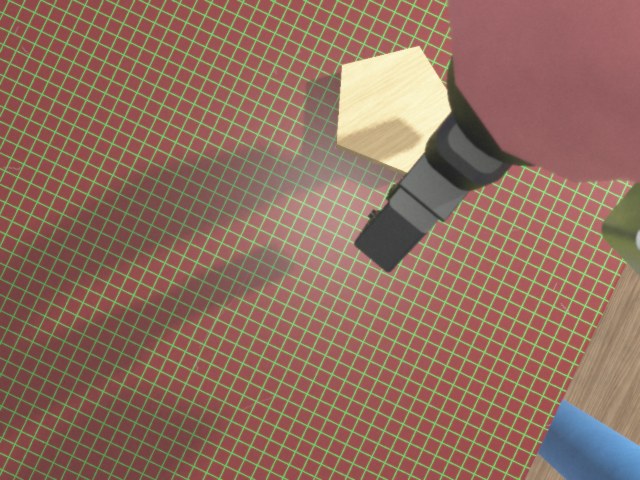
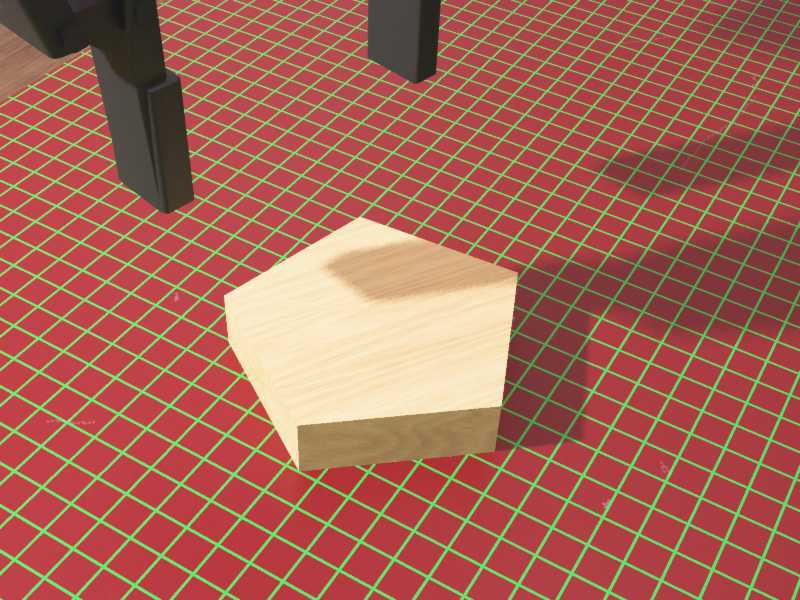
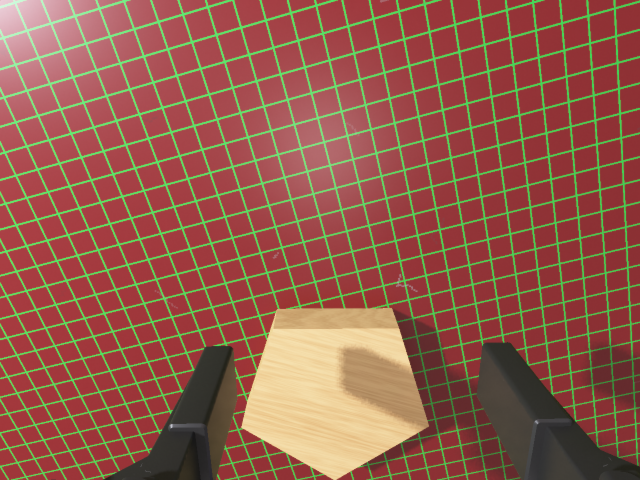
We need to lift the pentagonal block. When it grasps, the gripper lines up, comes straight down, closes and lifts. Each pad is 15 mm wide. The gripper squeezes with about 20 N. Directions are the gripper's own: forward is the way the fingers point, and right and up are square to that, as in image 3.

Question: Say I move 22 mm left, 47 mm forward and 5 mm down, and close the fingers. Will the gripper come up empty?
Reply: Yes.
